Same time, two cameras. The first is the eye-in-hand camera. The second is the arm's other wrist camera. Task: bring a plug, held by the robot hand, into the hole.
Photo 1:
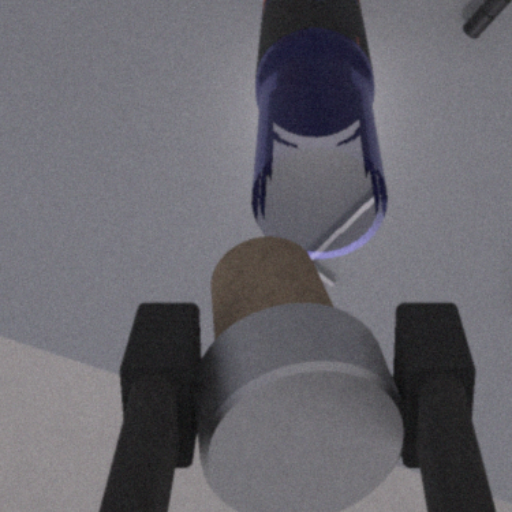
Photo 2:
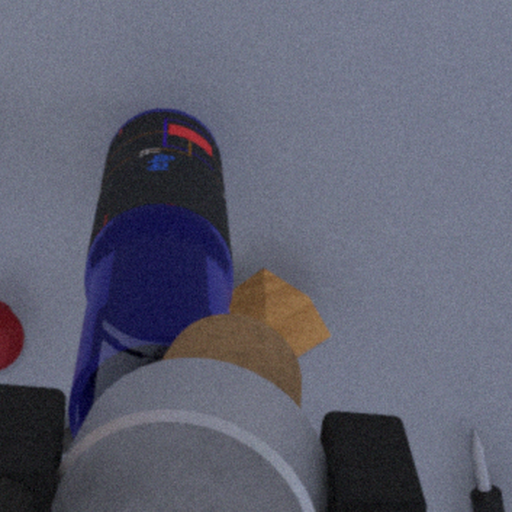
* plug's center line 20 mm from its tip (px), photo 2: (211, 441)

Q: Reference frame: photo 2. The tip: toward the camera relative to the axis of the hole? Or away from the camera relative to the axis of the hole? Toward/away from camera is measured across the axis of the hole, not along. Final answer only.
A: toward

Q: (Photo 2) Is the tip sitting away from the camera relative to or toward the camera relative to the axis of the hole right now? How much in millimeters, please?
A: 10.9 mm toward

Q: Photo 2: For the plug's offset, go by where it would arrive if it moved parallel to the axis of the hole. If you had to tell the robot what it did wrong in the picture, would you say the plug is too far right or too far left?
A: I'd say it's too far right.
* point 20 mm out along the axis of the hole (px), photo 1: (321, 257)
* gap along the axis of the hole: 10.1 mm

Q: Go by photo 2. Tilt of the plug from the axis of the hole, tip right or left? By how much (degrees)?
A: 10° right

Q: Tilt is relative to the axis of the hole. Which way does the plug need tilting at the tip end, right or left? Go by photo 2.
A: Left
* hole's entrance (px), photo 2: (153, 413)
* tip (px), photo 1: (263, 281)

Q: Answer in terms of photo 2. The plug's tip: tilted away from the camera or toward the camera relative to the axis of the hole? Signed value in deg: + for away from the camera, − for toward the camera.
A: 2

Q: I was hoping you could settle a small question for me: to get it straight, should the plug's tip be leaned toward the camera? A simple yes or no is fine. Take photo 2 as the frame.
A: Yes
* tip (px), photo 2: (232, 378)
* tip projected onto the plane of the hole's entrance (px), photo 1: (265, 252)
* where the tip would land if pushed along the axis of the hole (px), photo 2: (229, 349)
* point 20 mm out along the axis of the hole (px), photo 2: (150, 479)
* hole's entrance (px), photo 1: (319, 201)
